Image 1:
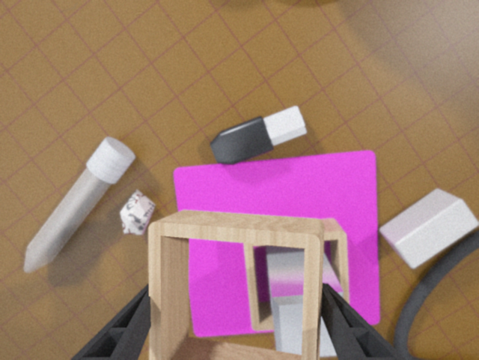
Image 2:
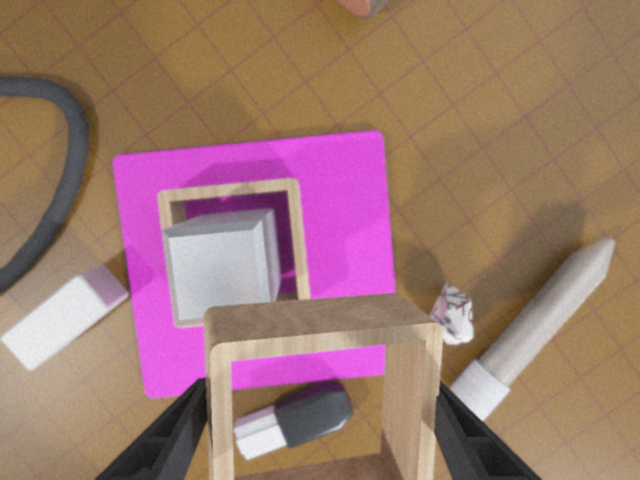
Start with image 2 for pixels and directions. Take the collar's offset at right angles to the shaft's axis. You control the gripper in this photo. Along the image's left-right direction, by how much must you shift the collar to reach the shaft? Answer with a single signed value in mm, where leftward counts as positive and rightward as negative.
+26.8 mm
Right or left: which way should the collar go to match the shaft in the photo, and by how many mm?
Left, 26.8 mm
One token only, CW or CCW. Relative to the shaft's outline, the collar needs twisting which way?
CCW
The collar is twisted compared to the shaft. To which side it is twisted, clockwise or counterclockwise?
Clockwise
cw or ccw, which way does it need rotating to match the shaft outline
ccw
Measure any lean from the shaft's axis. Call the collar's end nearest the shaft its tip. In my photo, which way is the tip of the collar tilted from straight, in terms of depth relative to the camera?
Toward the camera
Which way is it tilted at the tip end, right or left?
left
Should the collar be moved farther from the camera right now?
No
